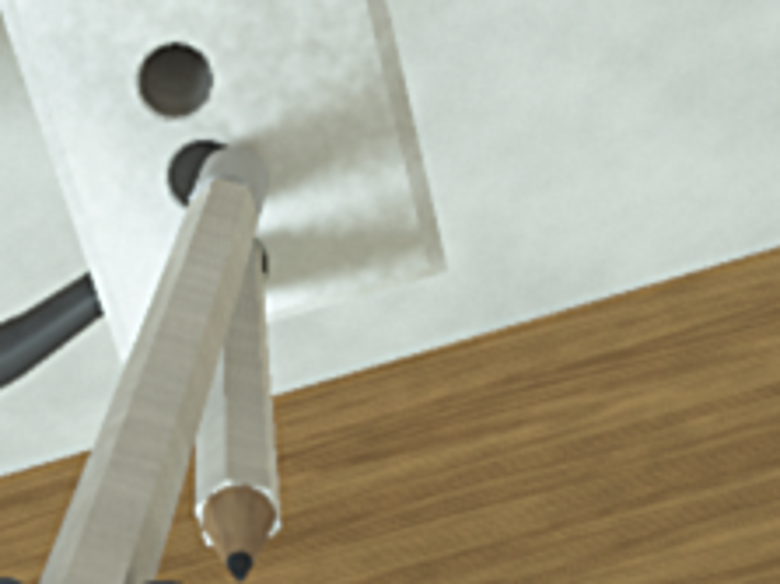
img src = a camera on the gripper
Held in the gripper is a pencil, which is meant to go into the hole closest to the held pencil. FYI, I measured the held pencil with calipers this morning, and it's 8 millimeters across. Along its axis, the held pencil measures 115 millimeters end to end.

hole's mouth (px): (204, 176)
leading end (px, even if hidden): (235, 177)
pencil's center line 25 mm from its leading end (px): (208, 257)
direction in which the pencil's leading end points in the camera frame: [0.17, -0.55, 0.82]
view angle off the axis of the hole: 19°
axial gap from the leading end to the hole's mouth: 1 mm
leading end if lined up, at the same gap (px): (204, 178)
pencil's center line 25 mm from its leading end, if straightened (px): (239, 259)
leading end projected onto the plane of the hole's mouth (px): (235, 176)
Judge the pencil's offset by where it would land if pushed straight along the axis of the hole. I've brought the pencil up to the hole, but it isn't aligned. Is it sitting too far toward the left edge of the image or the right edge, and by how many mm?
The right edge, 4 mm
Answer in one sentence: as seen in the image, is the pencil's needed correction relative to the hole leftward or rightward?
Its needed correction is leftward.
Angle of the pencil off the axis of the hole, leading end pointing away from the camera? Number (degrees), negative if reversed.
1
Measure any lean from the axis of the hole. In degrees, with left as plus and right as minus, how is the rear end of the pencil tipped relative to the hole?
+7°
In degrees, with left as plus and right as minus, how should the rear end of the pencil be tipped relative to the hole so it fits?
-7°
